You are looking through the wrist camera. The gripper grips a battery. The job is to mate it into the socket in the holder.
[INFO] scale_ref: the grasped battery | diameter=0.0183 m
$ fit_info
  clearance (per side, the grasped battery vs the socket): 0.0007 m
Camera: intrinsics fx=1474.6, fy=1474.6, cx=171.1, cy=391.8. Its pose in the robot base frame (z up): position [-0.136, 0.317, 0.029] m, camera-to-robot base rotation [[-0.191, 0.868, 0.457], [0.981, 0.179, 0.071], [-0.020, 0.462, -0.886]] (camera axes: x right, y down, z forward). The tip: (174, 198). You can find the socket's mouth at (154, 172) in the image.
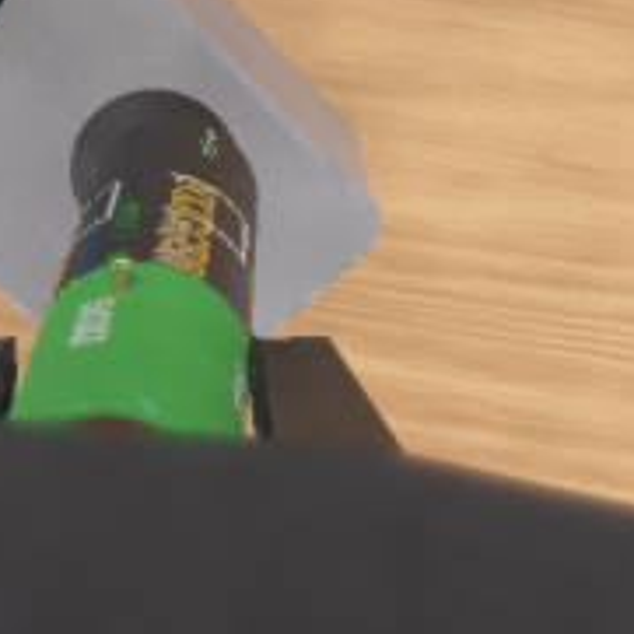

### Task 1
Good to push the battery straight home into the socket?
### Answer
Not yet. Swing the battery's rear end 3° right, pivoting on its tip. Move the battery 2 mm left and 1 mm to the far side. Then push it straight in.
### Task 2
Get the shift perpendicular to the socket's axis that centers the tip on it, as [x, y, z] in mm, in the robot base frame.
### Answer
[1.3, -2.3, 0.0]
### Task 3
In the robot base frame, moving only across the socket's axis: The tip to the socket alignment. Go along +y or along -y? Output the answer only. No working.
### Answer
-y
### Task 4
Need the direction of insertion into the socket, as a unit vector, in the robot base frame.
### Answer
[0.00, 0.00, -1.00]
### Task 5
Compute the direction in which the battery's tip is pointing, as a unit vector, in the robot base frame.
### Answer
[-0.01, 0.05, -1.00]
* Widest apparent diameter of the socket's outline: 170 px
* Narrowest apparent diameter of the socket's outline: 161 px
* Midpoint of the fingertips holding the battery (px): (132, 356)
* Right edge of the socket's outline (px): (239, 178)
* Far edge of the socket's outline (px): (149, 251)
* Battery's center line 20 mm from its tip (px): (160, 269)
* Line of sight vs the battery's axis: 21°
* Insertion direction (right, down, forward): [0.02, -0.46, 0.89]
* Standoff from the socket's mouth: 11 mm
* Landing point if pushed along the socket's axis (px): (176, 165)
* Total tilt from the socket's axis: 3°
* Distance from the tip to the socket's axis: 3 mm
